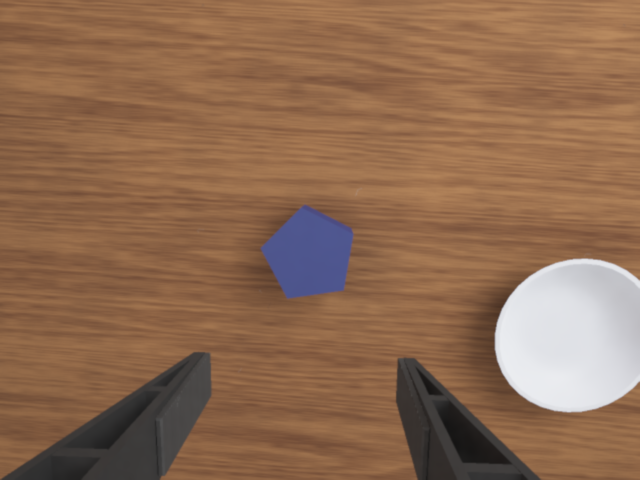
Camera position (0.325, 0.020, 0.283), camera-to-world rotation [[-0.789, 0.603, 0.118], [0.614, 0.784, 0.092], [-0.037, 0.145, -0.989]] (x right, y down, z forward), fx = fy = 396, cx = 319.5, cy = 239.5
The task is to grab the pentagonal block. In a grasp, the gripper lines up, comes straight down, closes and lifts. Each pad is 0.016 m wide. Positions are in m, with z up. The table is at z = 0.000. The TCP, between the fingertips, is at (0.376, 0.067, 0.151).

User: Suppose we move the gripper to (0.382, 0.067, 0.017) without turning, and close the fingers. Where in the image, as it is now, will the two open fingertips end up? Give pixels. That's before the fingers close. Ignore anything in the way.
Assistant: (263, 285) and (358, 288)

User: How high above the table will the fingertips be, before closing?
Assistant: 0.017 m

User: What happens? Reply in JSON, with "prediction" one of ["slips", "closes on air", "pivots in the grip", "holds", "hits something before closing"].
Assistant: {"prediction": "holds"}

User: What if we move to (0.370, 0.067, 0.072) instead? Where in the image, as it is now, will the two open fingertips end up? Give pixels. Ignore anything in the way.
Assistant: (263, 299) and (382, 302)

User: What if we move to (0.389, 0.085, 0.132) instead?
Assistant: (230, 400) and (390, 406)

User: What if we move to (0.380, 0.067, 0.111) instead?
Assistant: (232, 335) and (376, 339)

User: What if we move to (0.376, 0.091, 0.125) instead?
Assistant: (265, 386) and (420, 391)

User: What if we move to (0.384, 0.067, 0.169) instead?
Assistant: (175, 414) and (384, 421)

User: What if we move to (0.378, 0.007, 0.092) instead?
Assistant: (166, 226) and (300, 228)

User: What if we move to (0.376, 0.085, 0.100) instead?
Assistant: (266, 351) and (402, 355)
